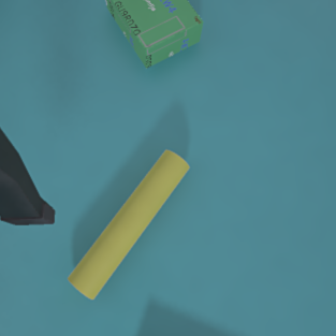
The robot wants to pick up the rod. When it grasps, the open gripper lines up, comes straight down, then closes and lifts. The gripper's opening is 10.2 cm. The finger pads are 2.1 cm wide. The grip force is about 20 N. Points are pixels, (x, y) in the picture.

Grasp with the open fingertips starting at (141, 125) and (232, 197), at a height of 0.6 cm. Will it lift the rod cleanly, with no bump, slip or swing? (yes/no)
yes
